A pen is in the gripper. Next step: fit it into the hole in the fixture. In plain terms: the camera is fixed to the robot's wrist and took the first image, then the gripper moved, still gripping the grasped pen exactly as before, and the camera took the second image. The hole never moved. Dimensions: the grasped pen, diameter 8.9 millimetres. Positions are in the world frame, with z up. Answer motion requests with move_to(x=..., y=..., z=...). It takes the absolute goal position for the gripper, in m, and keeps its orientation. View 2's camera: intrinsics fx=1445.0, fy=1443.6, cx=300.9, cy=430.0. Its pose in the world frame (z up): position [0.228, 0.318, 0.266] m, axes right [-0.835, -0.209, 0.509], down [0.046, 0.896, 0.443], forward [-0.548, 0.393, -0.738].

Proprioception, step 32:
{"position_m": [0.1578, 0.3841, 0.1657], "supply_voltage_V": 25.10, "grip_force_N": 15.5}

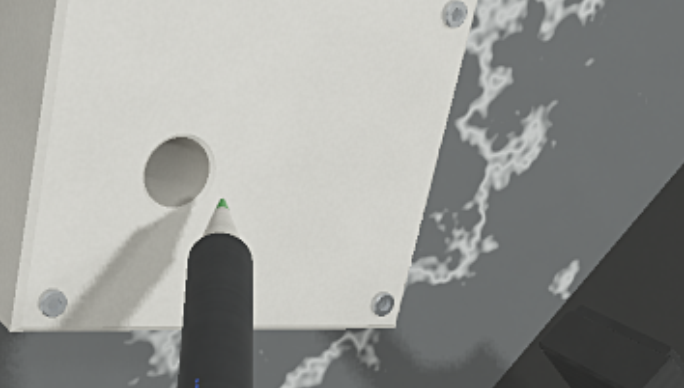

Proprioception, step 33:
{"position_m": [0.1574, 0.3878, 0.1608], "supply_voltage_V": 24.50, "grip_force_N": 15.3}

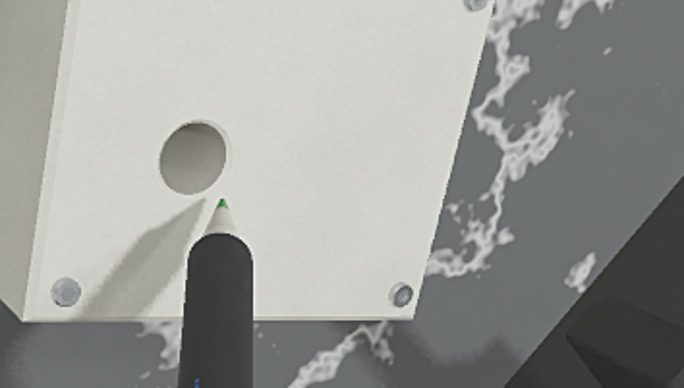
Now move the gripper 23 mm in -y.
move_to(x=0.1574, y=0.3648, z=0.1608)
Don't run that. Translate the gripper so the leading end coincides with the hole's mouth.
move_to(x=0.1584, y=0.3843, z=0.1524)
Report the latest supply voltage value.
24.50 V
